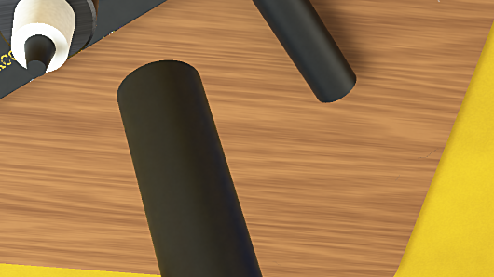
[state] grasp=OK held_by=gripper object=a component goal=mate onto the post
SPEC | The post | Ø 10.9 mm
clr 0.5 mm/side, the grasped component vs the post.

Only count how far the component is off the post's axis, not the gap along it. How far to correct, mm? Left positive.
20.4 mm
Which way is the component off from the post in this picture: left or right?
right
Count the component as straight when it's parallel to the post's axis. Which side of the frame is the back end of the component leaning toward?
Right
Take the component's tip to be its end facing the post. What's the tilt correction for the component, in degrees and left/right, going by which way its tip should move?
14° right
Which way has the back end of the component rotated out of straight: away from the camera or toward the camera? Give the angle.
Away from the camera, 13°
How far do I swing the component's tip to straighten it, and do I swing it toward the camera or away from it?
13°, away from the camera
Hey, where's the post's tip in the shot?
[36, 68]
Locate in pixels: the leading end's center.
[158, 88]
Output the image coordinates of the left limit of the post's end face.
[26, 67]
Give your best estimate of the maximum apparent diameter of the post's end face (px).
20 px
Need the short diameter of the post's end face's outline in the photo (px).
16 px
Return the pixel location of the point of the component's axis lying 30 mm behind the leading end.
[201, 240]
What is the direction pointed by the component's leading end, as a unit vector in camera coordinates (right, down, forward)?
[-0.21, -0.84, 0.50]
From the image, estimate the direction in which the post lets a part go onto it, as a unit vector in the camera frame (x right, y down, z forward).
[0.01, -0.70, 0.72]
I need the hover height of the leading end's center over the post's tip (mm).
3.5 mm
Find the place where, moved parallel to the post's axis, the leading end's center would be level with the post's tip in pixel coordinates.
[159, 76]
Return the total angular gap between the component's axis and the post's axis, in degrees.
19 degrees
